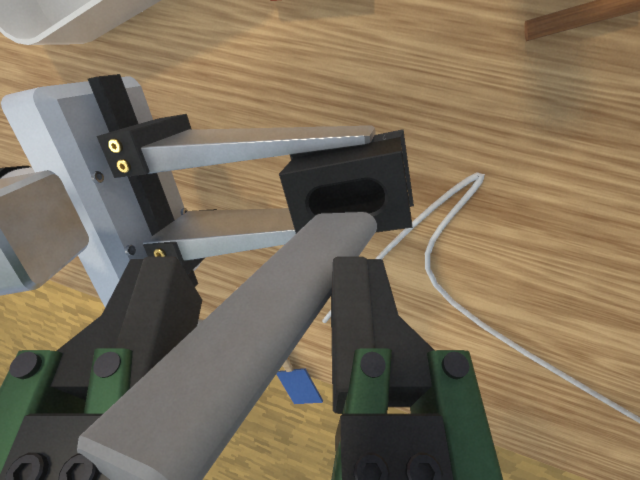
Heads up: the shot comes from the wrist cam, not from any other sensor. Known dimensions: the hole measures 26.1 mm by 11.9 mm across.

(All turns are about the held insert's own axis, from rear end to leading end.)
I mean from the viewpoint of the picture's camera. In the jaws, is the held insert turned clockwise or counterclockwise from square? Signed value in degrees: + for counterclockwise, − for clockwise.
14
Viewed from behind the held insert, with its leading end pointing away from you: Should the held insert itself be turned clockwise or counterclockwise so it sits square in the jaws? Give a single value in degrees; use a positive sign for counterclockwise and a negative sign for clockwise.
-14
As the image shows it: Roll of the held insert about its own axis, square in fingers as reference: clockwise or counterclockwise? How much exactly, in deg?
14° counterclockwise
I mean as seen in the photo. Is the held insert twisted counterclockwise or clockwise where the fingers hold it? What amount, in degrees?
14° counterclockwise
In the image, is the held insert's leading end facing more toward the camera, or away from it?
away
